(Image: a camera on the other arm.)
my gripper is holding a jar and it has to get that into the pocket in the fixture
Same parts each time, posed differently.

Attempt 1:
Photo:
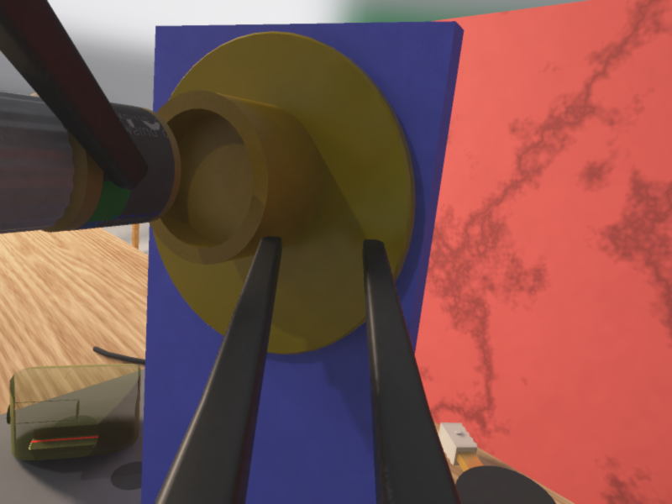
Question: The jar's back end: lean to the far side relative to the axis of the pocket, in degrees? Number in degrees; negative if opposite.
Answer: 0
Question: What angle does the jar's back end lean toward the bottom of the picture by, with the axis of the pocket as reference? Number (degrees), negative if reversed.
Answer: 0
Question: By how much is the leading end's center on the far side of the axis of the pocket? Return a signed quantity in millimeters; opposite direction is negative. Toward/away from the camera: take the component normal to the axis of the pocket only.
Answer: -0.6
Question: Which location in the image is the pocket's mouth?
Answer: (197, 179)
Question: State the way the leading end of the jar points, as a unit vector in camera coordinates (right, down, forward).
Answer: [0.47, -0.13, 0.87]
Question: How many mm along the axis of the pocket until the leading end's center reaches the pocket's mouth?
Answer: 16.5 mm

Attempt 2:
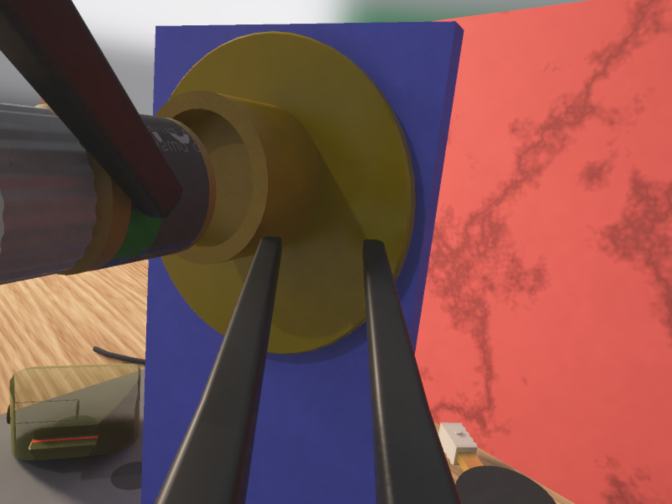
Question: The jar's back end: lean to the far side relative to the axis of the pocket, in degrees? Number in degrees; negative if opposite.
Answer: -2
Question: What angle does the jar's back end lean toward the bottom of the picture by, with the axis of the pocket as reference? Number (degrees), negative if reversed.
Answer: 1
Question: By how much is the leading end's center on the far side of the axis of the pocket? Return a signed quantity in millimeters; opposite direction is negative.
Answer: -18.9
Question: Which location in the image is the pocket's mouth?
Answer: (197, 179)
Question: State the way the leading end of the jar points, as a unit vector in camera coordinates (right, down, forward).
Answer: [0.44, -0.15, 0.88]
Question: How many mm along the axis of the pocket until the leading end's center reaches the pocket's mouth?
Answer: 27.0 mm

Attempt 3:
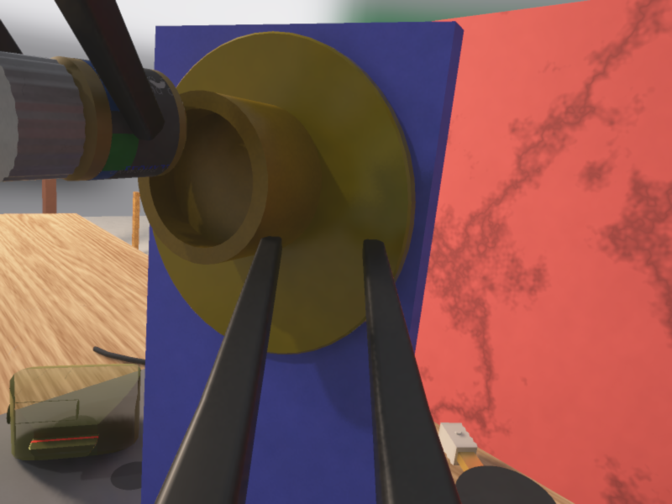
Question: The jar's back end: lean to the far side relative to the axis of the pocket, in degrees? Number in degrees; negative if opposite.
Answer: 6
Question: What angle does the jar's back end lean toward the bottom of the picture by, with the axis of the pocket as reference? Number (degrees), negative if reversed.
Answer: 3
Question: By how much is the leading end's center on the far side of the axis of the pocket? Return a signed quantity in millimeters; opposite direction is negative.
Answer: 7.4
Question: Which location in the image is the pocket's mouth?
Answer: (197, 179)
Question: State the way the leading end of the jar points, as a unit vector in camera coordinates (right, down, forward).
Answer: [0.56, -0.18, 0.81]
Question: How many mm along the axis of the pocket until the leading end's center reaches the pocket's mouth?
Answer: 5.7 mm

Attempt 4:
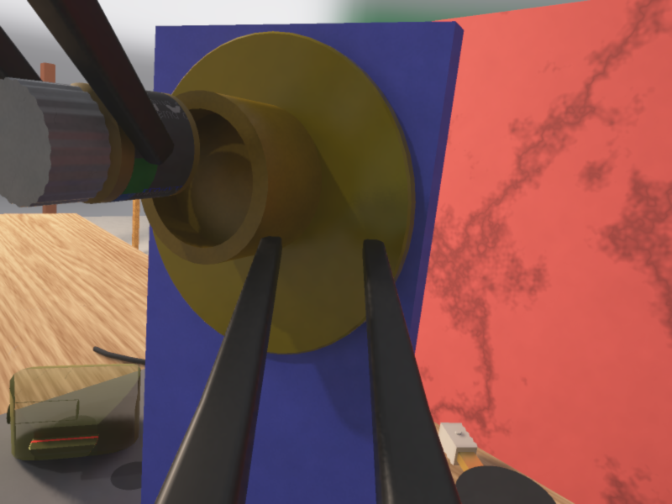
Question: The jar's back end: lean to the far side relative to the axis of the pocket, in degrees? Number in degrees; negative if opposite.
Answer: 2
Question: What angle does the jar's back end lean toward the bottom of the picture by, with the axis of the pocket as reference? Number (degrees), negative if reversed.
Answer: 3
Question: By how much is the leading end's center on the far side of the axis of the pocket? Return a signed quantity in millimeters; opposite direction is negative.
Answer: 6.5
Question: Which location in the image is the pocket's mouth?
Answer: (197, 179)
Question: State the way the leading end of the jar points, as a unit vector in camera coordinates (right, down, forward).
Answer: [0.50, -0.18, 0.85]
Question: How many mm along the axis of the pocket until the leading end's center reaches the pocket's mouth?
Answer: 3.0 mm

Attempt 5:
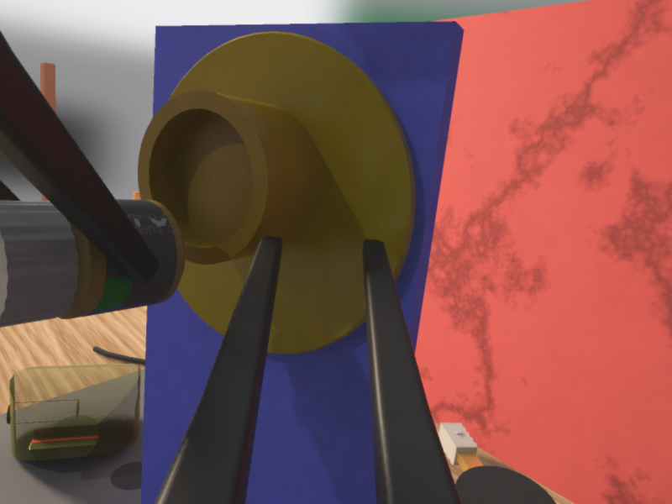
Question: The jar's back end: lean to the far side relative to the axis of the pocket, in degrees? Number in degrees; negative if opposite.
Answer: 7
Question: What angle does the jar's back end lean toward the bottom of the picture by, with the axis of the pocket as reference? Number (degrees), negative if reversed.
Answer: -4
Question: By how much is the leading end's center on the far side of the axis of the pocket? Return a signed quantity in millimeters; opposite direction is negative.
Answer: 5.8
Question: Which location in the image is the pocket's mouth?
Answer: (197, 179)
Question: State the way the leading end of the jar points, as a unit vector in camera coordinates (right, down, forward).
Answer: [0.58, -0.07, 0.81]
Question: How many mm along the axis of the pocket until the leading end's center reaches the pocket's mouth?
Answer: 10.4 mm
